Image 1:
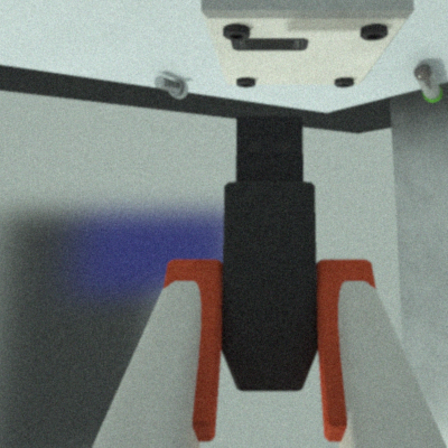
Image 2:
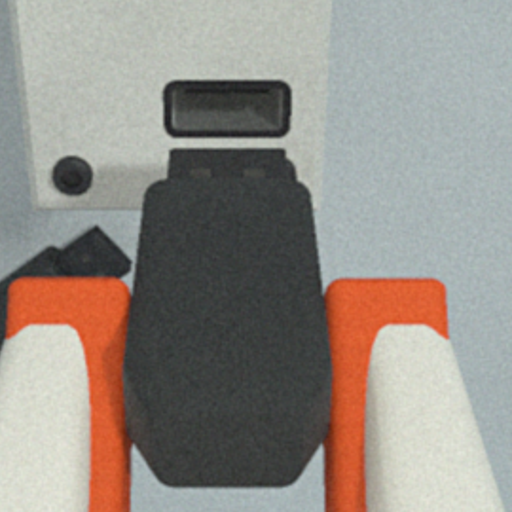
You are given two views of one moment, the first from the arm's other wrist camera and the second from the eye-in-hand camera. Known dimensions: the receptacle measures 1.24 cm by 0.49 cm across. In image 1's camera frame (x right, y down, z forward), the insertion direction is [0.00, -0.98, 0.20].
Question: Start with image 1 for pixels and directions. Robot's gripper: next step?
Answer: It's lined up and straight, so guide it straight in.
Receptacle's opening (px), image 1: [269, 44]
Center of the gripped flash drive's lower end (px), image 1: [269, 117]
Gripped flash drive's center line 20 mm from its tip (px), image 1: [269, 228]
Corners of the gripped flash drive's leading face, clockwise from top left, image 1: [236, 115], [302, 115], [301, 120], [238, 120]
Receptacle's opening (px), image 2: [227, 109]
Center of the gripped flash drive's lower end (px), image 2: [227, 167]
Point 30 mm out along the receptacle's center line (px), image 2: [227, 244]
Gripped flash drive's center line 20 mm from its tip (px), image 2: [227, 269]
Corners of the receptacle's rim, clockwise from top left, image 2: [171, 89], [282, 89], [281, 129], [173, 129]
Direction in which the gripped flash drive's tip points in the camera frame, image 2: [0.00, -0.60, 0.80]
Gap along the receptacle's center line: 14.3 mm
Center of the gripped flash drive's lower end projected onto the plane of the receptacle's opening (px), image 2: [227, 109]
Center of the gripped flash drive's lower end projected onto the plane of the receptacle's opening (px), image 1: [269, 44]
